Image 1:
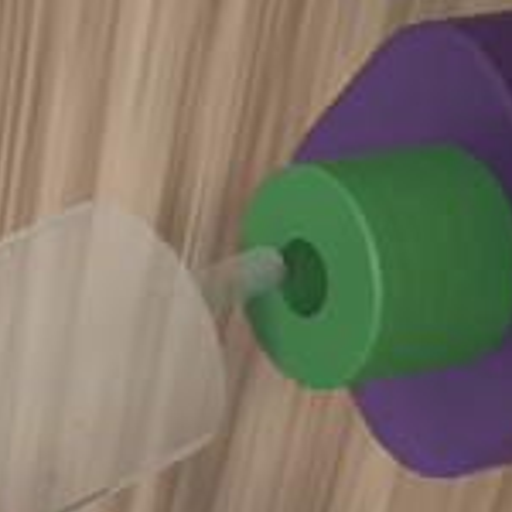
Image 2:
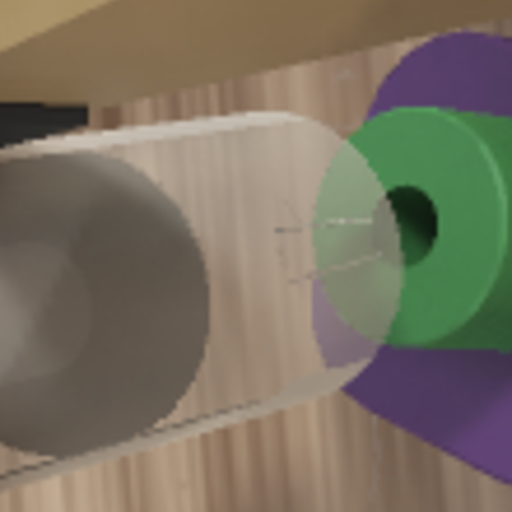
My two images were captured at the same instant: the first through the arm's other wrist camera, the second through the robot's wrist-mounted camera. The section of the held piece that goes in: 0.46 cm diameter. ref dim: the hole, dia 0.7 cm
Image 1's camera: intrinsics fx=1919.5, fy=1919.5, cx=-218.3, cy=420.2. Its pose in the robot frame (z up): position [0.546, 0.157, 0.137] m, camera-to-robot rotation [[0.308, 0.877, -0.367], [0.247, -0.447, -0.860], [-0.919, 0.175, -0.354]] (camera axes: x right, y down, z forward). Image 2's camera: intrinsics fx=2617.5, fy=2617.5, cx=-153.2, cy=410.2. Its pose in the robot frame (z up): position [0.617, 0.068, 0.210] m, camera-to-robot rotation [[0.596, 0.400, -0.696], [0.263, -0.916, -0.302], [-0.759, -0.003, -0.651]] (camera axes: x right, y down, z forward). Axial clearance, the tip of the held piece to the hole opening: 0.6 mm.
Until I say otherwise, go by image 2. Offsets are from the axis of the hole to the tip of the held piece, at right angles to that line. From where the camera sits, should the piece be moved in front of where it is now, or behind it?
in front

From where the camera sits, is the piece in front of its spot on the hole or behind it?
behind
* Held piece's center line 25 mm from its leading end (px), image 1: (48, 369)

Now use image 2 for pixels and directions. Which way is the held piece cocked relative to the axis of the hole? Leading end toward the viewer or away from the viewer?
Away
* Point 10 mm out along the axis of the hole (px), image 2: (327, 220)
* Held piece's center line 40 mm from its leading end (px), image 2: (98, 295)
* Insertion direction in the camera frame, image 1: [0.92, -0.17, 0.35]
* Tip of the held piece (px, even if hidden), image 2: (365, 238)
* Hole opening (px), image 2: (403, 226)
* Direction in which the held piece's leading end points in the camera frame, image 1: [0.85, -0.39, 0.35]

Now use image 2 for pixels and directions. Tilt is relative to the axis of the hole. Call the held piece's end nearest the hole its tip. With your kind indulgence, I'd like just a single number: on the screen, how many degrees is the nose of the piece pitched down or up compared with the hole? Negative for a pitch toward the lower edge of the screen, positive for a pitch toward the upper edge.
+8°

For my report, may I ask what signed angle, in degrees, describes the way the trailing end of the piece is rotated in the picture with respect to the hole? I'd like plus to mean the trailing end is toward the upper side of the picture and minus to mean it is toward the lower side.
-8°
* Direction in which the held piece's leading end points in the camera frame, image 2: [0.64, -0.15, 0.76]
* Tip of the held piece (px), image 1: (271, 264)
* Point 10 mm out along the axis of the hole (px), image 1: (206, 295)
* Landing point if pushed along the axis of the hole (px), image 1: (276, 263)
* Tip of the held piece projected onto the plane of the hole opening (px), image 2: (369, 239)
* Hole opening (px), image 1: (302, 278)

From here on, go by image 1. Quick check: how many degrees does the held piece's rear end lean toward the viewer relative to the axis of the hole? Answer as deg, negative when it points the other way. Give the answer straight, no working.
1

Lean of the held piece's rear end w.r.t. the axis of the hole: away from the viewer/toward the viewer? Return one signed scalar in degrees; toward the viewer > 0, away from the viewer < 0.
1
